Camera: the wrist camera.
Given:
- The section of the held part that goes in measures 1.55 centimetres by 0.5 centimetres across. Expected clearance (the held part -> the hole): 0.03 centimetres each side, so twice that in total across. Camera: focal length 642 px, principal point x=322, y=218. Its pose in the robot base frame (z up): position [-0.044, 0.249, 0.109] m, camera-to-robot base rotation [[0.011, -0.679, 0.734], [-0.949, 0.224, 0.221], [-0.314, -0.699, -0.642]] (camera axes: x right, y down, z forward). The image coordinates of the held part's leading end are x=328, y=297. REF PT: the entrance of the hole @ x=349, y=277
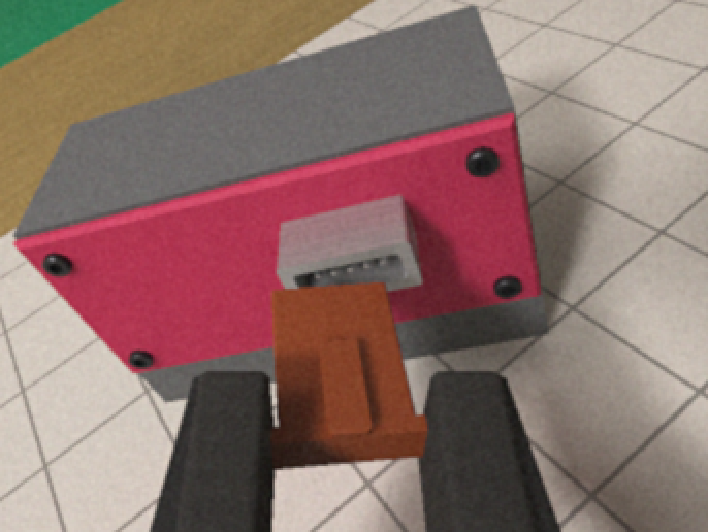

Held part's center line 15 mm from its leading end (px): x=341, y=390
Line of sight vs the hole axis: 48.0°
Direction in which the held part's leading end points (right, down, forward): [-0.10, -0.65, 0.75]
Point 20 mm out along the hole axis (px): x=353, y=396
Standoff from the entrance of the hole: 6.5 mm
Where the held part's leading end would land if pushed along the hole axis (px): x=328, y=262
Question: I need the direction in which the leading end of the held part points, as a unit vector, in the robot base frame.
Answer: [0.99, 0.11, 0.00]
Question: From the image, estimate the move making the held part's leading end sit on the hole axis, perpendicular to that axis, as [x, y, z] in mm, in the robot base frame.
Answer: [0.0, -2.0, -4.1]
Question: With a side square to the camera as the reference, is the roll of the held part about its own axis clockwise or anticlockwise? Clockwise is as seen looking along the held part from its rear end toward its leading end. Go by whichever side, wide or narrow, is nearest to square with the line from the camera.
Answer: Clockwise
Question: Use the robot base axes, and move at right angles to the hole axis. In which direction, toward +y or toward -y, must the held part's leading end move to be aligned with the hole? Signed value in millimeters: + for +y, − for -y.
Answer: -2.0
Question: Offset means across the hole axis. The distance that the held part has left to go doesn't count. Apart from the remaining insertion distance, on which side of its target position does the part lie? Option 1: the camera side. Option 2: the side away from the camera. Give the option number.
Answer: 1
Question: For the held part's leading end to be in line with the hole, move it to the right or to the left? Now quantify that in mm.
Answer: 3.1 mm right
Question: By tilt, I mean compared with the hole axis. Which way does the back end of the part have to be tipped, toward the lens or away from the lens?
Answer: Away from the lens
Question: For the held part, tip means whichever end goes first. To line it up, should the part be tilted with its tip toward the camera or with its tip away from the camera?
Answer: Tilt it 1.8° with its tip toward the camera.
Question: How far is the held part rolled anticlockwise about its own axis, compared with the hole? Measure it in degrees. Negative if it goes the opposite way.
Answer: -18.3
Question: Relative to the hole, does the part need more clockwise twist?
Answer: No.
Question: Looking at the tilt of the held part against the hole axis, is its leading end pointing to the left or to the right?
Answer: Left
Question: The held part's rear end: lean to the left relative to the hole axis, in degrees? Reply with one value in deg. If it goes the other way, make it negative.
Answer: -6.1
